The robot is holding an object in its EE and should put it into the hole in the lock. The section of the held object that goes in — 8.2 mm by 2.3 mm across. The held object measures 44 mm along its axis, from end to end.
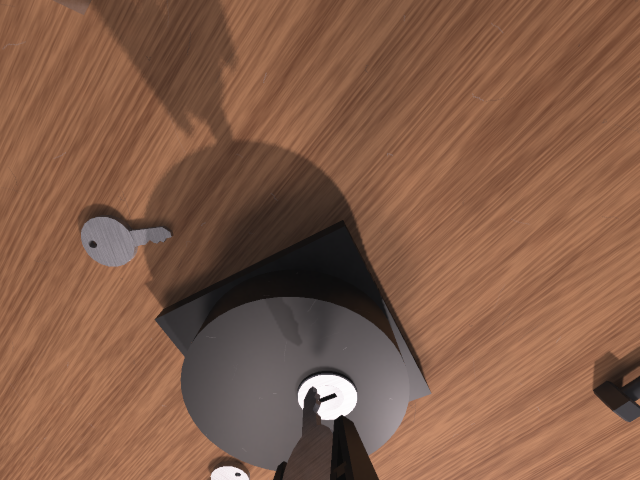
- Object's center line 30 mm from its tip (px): x=311, y=468
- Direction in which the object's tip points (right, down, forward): [0.04, -0.35, 0.94]
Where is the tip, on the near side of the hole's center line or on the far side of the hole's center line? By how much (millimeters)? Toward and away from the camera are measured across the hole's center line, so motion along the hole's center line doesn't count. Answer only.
Near side, 12.4 mm
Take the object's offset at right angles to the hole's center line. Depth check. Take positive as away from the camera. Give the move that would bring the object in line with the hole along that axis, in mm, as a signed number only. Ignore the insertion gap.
+12.4
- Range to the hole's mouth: 14.8 cm
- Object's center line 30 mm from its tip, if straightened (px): x=311, y=468
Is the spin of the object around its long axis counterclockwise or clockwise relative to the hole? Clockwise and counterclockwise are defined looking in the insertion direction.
Counterclockwise
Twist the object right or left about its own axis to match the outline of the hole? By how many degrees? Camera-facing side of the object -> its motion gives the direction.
Right, 22 degrees
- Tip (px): x=312, y=389
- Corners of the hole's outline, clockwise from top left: x=317, y=399, x=334, y=392, x=337, y=396, x=319, y=403
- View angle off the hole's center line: 47 degrees
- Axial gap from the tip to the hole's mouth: 7.4 mm
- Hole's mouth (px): x=327, y=398
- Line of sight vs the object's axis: 46 degrees
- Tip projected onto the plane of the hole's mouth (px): x=313, y=375
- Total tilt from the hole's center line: 0 degrees
